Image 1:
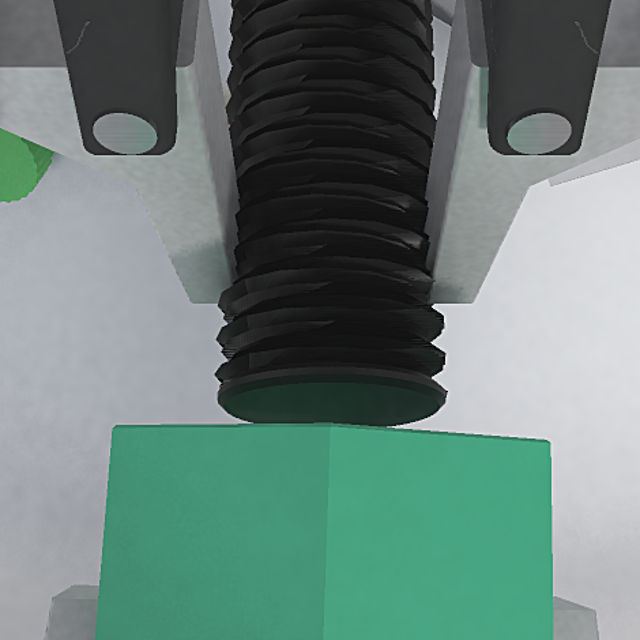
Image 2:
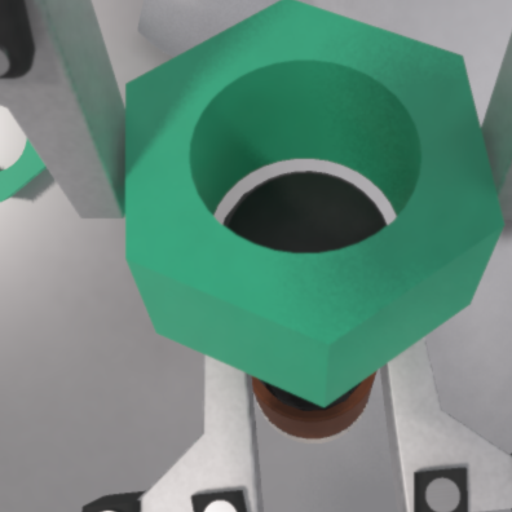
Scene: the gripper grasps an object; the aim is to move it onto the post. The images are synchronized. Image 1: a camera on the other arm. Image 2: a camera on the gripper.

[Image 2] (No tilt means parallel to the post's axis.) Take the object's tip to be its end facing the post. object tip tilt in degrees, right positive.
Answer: -2
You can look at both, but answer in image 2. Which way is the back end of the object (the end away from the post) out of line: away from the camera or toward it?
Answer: Away from the camera
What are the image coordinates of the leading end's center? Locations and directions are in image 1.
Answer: (331, 439)
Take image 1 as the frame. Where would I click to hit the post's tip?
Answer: (331, 409)
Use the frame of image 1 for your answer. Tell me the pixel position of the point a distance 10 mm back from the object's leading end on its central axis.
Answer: (328, 542)
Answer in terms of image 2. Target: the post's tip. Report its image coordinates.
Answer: (305, 248)
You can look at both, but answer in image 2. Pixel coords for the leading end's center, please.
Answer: (304, 239)
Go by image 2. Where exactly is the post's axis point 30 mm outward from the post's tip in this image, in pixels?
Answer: (299, 145)
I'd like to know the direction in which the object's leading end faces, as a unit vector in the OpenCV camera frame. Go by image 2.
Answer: [0.02, 0.48, 0.88]
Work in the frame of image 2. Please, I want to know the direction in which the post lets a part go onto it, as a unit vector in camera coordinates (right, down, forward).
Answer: [0.04, 0.35, 0.93]
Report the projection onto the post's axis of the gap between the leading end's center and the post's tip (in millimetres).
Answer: 3.0
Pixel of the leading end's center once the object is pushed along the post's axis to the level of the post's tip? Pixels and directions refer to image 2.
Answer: (305, 247)
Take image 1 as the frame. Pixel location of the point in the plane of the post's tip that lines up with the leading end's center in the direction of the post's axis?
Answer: (331, 409)
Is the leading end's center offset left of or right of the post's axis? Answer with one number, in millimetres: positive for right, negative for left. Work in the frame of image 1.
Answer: 0.0
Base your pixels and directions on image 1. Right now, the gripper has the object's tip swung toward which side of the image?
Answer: Right
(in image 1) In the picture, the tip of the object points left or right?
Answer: right
